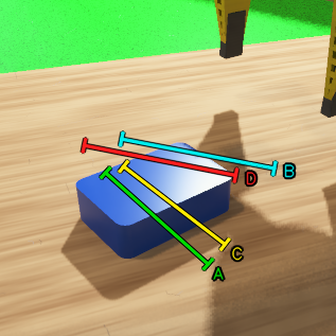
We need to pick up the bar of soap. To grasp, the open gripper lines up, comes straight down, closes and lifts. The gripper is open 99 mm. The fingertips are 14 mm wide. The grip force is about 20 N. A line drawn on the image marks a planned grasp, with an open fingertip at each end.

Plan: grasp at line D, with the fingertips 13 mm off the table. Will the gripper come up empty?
Yes.
